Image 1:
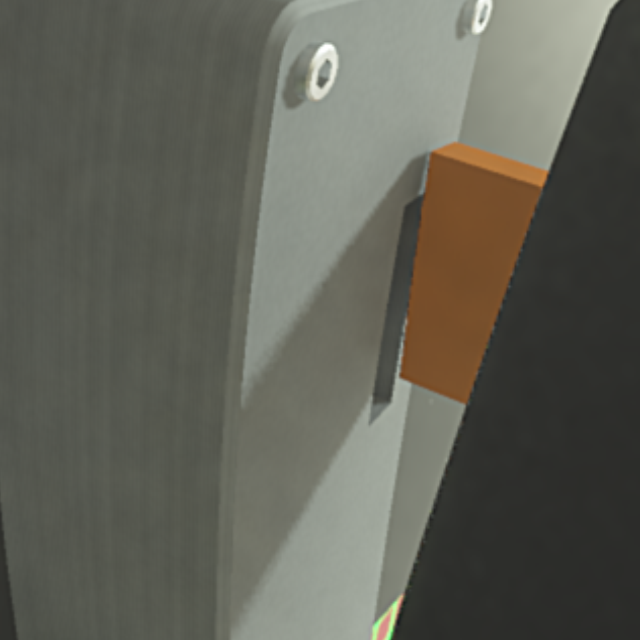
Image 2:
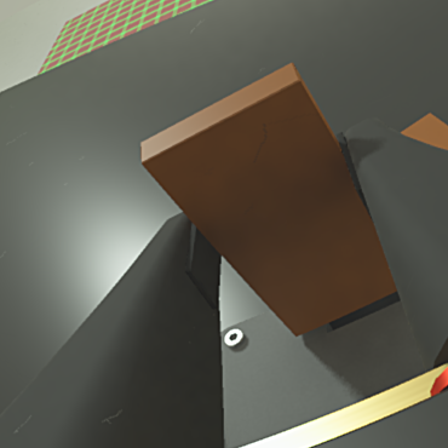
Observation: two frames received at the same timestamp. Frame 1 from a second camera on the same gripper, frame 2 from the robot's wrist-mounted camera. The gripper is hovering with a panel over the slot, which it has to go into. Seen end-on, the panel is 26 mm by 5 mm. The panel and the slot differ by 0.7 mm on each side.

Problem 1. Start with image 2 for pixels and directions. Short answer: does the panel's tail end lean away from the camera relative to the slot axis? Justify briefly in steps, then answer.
If it were straight, the panel would be seen about 42° from end-on
It's seen about 37° from end-on
Its tail end leans 42 - 37 = 5° toward the camera, so its tip points away from the camera
So: No
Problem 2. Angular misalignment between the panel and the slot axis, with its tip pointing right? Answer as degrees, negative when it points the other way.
3
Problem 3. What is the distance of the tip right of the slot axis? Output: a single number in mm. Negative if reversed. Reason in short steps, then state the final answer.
Tip at (352, 301), slot at (385, 294)
Gap along the axis ≈ 2.0 mm
Pushed straight in, it lands at (355, 307)
Its miss has a component of 33.1 px left
Scale that way ≈ 5.0 px/mm
Offset = 33.1 / 5.0 = 6.6 mm
So: -6.6
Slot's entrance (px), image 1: (396, 311)
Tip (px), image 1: (423, 262)
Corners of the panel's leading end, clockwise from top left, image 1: (429, 150), (453, 141), (420, 360), (398, 377)
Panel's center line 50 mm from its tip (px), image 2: (232, 135)
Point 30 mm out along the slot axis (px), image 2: (333, 191)
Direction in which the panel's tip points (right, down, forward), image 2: [0.45, 0.69, 0.57]
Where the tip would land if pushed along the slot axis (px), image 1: (407, 256)
